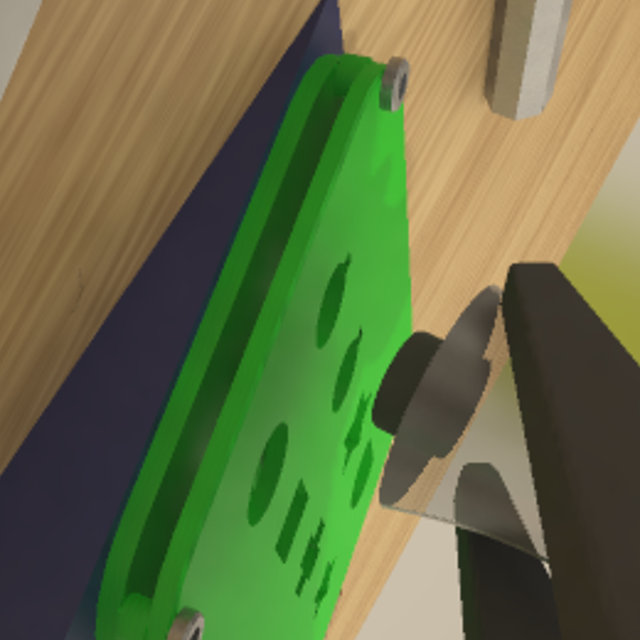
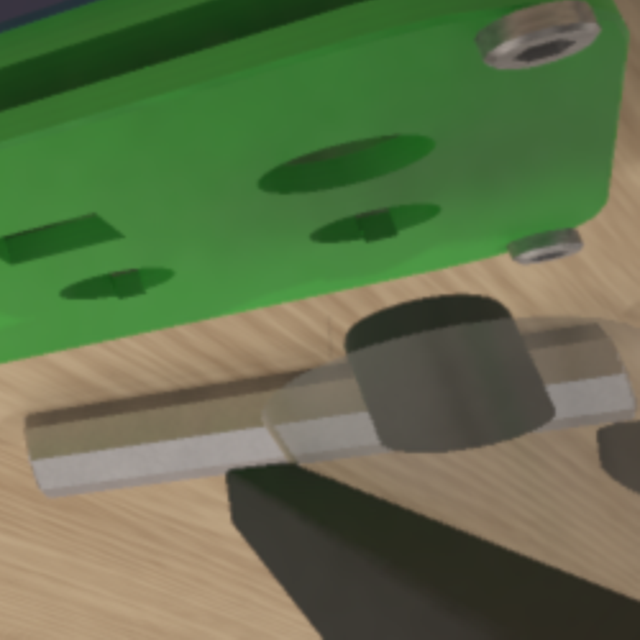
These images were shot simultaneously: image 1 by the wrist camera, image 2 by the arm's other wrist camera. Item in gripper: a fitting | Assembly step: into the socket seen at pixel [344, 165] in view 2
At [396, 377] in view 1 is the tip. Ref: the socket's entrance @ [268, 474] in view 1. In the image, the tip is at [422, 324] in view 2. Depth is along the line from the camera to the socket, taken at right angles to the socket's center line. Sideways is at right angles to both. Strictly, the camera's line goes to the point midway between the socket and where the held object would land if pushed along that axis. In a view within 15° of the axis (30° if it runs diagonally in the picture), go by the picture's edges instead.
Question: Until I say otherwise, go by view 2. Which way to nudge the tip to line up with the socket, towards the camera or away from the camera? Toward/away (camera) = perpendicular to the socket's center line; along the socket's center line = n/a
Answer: Towards

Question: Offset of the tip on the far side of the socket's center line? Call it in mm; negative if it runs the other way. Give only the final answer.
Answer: +15.2

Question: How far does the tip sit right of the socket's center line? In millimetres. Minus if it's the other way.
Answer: +1.2

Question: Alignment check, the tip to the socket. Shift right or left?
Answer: Left

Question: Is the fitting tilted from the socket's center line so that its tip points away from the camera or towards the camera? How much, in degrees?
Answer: Away, 11.2°

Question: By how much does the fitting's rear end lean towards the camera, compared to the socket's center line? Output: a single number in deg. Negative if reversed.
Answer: +11.2

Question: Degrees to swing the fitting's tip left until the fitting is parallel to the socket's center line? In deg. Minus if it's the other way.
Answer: -1.4

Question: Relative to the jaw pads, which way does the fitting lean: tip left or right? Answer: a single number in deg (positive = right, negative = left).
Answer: +4.0

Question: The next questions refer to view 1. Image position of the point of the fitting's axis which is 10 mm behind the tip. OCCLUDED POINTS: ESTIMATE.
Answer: [476, 416]

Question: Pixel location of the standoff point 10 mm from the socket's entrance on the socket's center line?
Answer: [351, 500]

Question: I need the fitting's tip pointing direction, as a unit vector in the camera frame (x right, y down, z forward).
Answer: [-0.81, -0.43, 0.40]

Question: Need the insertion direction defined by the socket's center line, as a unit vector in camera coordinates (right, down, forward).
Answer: [-0.90, -0.27, 0.33]

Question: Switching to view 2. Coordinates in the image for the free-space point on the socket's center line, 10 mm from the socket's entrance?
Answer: [392, 292]

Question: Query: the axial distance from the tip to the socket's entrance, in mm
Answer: 10.3 mm

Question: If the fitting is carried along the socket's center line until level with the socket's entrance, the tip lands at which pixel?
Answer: [376, 205]

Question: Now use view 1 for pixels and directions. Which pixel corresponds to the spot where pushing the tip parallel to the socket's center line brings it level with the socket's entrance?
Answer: [311, 354]

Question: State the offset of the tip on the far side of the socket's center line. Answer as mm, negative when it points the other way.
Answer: +3.6

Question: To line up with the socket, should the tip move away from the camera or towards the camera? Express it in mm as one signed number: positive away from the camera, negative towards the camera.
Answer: -3.6
